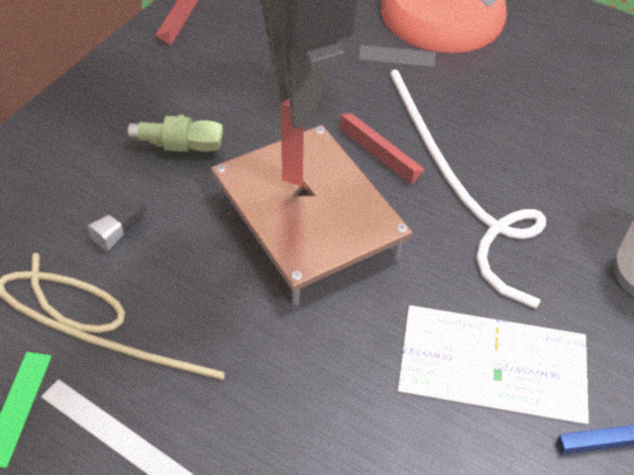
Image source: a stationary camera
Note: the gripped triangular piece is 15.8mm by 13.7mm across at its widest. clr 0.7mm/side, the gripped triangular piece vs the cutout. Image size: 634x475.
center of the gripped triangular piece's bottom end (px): [294, 178]
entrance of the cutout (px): [304, 191]
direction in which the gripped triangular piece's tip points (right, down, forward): [-0.03, 0.53, 0.85]
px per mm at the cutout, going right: 1.4
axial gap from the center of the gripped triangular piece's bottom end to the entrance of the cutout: 11.1 mm
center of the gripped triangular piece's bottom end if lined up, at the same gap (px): [304, 180]
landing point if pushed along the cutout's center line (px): [294, 189]
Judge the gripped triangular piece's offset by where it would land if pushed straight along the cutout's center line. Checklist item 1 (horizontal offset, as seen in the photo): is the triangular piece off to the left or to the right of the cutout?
Left
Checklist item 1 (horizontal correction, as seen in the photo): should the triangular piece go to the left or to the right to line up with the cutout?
Right
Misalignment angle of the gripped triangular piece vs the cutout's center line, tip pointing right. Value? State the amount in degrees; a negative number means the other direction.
1
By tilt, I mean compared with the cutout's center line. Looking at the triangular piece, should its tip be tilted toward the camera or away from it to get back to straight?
toward
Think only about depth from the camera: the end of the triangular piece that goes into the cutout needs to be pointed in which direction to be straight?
Toward the camera
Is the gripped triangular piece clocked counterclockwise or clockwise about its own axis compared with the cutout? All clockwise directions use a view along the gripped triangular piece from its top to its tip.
clockwise
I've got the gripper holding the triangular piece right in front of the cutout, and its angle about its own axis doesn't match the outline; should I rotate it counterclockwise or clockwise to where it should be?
Rotate it 19° counterclockwise.
